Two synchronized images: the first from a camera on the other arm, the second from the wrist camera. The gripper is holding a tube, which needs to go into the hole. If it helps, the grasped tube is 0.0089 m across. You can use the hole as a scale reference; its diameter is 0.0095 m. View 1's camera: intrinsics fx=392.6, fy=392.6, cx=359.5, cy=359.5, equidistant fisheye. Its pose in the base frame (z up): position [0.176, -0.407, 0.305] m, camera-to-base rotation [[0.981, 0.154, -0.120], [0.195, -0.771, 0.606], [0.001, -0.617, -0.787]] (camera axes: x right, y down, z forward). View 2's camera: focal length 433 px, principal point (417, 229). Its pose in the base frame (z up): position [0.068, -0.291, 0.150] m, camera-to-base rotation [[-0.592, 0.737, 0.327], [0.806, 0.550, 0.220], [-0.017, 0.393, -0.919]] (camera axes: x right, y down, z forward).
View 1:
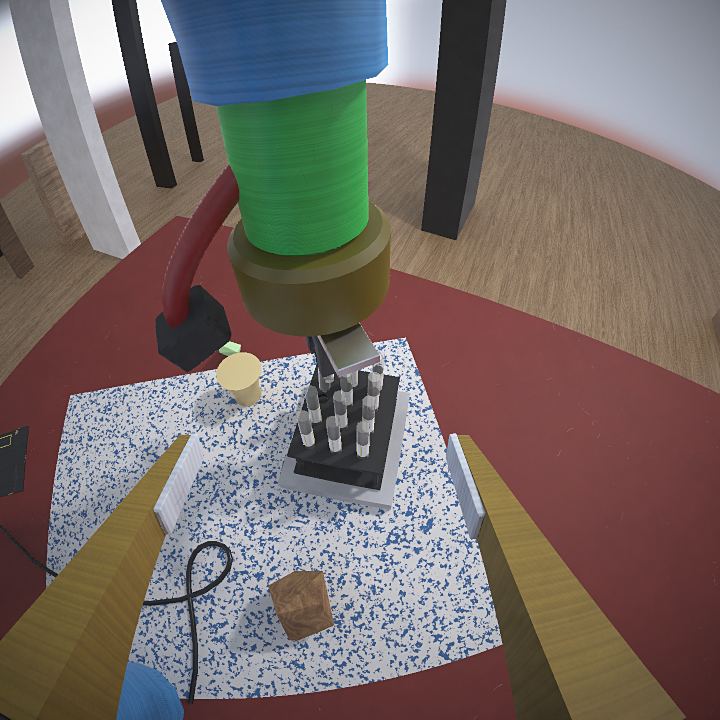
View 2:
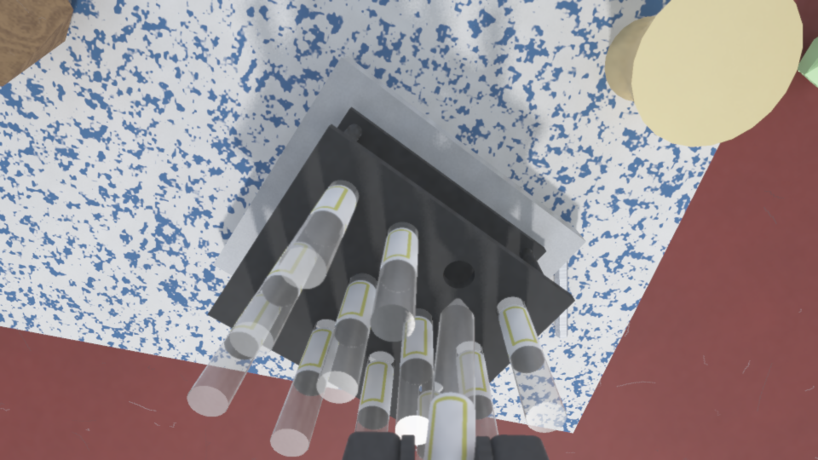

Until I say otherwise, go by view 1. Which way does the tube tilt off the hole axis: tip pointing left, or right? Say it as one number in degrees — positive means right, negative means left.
-3

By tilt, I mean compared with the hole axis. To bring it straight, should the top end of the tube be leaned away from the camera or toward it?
Lean it 5 degrees away from the camera.
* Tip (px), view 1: (324, 391)
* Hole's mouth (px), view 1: (322, 398)
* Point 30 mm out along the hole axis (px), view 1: (319, 377)
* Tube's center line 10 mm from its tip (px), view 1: (324, 384)
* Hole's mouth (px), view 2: (459, 274)
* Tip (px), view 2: (457, 301)
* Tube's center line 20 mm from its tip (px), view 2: (455, 349)
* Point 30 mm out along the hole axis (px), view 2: (468, 337)
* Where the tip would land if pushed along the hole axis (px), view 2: (455, 281)
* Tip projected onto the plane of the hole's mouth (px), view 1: (325, 398)

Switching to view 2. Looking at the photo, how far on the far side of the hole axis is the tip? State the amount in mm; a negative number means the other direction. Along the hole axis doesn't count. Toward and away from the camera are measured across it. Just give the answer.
2.3

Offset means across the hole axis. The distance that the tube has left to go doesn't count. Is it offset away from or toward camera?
Away
